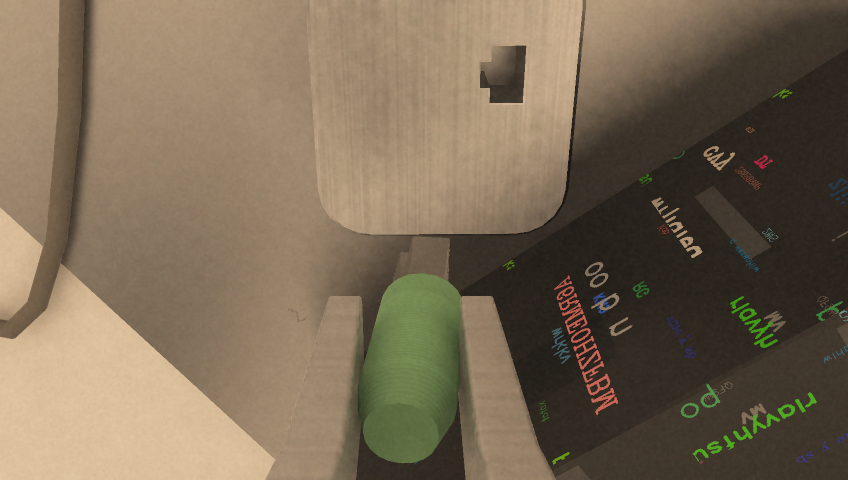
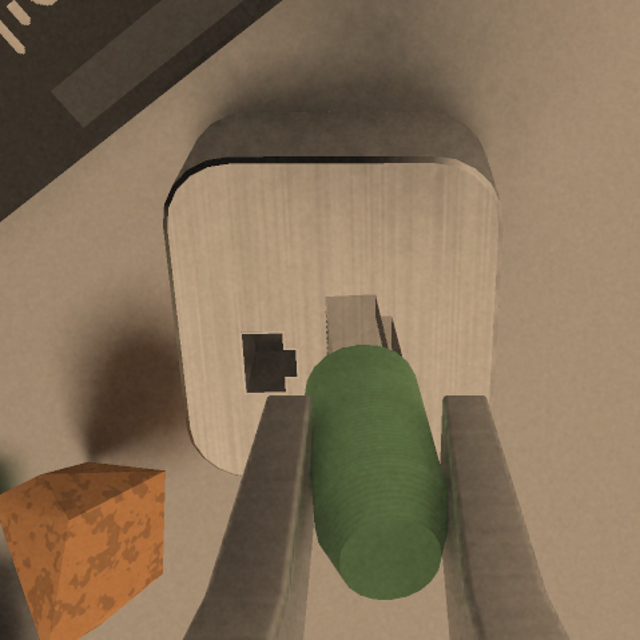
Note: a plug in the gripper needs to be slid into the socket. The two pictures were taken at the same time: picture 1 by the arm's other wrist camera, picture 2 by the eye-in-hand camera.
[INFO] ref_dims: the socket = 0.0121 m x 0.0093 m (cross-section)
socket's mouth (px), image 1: (507, 74)
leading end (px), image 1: (430, 265)
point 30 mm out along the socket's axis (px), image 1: (527, 117)
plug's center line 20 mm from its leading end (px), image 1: (419, 325)
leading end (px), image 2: (350, 333)
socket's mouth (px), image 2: (264, 363)
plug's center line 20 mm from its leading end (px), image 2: (365, 414)
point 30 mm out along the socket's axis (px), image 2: (243, 462)
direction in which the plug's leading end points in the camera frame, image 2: [-0.12, -0.46, 0.88]
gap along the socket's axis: 36 mm
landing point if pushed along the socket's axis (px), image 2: (356, 229)
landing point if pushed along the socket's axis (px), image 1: (427, 188)
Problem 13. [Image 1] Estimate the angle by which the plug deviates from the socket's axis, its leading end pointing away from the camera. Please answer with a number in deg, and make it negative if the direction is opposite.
1
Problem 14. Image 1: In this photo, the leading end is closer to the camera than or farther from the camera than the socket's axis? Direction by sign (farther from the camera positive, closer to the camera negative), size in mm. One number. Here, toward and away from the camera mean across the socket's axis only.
21
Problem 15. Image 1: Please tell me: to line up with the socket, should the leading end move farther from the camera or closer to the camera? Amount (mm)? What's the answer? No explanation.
21 mm closer
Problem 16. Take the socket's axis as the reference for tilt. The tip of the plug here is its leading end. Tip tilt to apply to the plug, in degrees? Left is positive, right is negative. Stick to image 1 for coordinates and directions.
+6°
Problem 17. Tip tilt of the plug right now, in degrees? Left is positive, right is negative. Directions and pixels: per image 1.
-6°
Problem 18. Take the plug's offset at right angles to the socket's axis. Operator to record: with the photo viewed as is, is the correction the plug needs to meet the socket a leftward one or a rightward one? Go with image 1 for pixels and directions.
Rightward
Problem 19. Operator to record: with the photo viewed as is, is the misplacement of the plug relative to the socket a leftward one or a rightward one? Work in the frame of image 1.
Leftward
